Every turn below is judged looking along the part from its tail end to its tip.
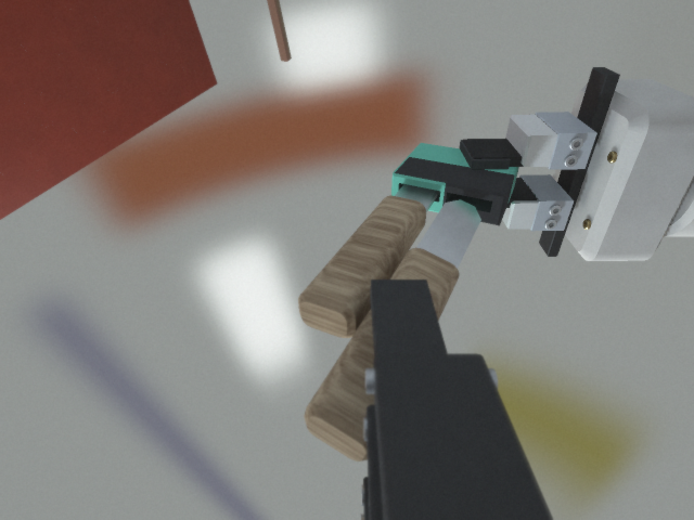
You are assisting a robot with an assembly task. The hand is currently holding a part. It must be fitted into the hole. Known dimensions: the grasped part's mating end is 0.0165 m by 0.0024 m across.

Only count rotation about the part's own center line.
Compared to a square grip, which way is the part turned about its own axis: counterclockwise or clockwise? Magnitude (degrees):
clockwise, 15 degrees
